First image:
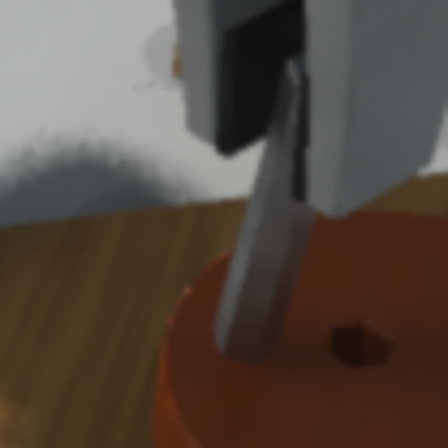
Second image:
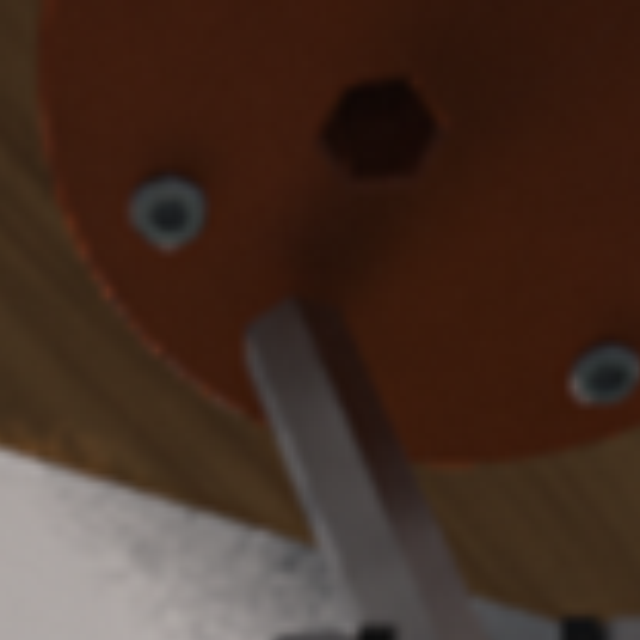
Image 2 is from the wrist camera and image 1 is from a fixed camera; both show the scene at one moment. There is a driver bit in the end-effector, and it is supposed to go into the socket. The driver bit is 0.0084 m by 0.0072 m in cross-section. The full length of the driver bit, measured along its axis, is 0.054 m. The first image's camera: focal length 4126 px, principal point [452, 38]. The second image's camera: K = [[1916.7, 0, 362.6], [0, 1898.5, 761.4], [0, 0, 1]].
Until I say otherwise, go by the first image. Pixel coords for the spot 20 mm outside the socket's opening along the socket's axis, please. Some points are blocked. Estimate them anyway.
[377, 226]
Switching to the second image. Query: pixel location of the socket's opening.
[381, 135]
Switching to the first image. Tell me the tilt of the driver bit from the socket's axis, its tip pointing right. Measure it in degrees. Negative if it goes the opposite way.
-5
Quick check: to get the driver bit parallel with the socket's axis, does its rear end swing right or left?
left
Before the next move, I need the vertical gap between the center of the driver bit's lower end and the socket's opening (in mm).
3.2 mm
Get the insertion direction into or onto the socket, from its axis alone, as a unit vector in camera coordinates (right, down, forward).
[-0.13, 0.78, 0.61]
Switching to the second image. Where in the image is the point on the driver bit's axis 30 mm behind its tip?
[408, 610]
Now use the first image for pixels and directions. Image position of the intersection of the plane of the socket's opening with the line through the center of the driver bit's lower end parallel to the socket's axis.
[241, 360]
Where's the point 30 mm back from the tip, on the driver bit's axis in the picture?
[285, 196]
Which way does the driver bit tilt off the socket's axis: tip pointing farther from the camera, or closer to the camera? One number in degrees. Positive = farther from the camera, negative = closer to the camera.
10
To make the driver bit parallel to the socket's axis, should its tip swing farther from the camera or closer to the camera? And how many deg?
closer, 10 deg
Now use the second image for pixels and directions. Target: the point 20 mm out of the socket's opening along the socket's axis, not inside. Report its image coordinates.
[413, 288]
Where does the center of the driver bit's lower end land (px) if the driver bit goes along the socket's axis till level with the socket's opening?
[290, 311]
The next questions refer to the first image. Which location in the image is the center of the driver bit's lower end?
[243, 341]
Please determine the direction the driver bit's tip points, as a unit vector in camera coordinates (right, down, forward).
[-0.21, 0.65, 0.73]
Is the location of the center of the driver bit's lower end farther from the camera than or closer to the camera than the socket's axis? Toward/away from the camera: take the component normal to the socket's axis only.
closer
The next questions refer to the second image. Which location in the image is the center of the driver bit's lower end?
[293, 335]
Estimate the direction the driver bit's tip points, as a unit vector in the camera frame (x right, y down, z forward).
[-0.28, -0.75, 0.60]
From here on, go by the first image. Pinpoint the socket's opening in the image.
[358, 343]
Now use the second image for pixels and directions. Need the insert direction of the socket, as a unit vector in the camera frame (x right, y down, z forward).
[-0.10, -0.72, 0.68]
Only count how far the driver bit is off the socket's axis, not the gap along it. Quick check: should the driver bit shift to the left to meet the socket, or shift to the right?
It should shift to the right.
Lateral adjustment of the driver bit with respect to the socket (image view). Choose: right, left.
Right
